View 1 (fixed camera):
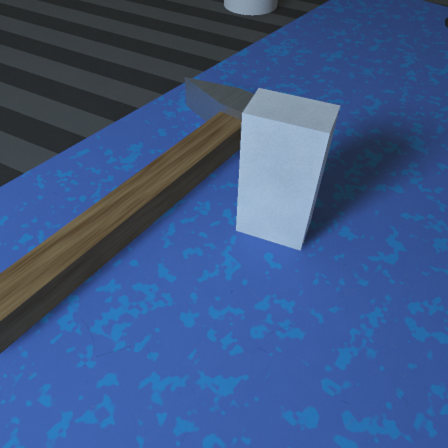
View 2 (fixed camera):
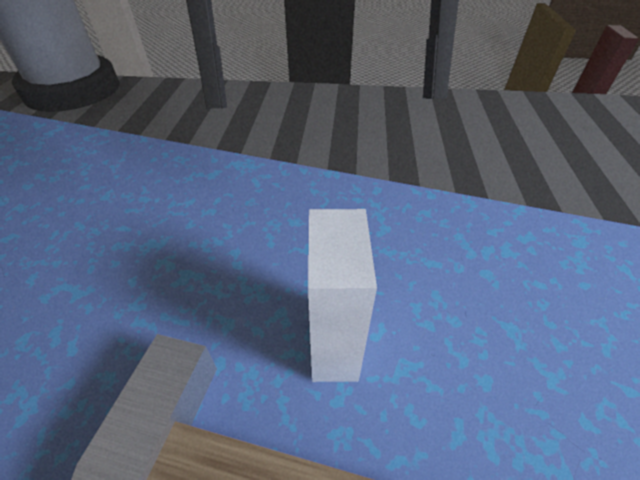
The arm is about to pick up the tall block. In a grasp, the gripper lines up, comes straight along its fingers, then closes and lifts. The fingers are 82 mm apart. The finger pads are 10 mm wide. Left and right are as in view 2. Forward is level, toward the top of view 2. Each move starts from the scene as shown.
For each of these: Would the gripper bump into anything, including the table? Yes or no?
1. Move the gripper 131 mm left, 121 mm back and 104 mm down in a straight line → Yes
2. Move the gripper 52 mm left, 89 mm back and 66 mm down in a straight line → Yes
